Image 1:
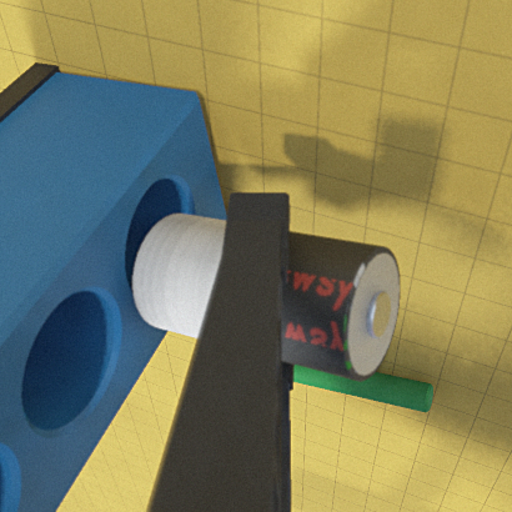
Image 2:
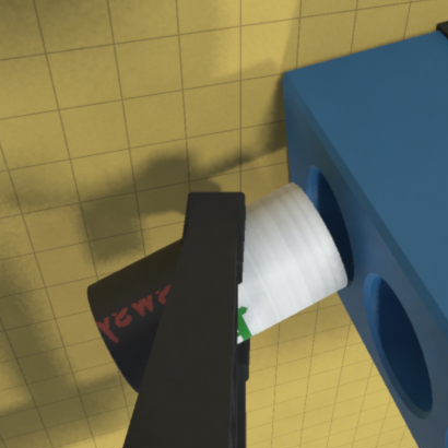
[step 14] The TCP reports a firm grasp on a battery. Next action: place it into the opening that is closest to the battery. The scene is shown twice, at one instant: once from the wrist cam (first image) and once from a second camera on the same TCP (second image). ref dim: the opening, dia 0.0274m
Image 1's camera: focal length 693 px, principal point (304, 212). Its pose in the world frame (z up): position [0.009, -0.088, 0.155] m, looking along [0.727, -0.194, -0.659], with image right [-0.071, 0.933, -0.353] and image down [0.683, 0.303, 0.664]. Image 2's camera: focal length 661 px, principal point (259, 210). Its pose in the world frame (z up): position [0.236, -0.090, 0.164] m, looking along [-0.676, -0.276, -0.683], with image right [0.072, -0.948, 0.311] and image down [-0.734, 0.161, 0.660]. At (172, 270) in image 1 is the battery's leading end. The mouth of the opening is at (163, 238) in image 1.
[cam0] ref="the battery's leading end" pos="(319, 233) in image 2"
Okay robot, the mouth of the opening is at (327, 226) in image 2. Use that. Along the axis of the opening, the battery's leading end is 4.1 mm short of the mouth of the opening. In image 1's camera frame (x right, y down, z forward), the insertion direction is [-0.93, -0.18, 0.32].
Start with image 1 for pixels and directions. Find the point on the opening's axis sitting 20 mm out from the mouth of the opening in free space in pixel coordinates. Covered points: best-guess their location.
(242, 256)
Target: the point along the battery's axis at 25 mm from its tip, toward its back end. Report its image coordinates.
(265, 290)
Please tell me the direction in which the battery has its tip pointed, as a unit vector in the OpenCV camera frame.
[-0.87, -0.13, 0.48]
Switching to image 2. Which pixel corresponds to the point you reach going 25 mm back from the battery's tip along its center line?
(218, 285)
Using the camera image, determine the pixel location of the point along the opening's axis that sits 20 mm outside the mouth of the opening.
(246, 251)
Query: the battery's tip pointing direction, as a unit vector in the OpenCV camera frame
[0.89, -0.45, 0.10]
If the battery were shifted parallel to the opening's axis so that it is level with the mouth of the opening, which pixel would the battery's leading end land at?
(336, 228)
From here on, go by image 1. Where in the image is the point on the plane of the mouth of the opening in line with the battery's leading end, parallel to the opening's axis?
(156, 266)
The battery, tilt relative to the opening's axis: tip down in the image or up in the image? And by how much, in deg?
1° down
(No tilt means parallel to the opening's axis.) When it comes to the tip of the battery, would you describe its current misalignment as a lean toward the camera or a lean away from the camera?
Away
